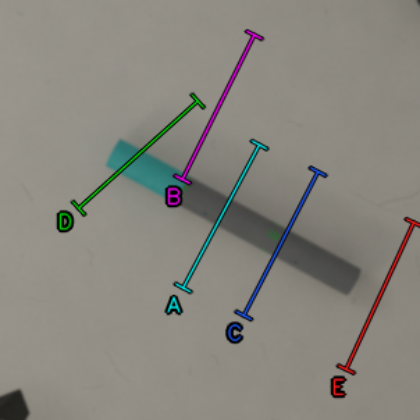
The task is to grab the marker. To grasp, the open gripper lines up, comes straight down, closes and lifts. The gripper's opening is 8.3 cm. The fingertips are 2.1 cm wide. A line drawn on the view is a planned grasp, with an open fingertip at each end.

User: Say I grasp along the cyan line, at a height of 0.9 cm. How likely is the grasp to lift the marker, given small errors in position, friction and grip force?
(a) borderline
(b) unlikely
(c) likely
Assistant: c
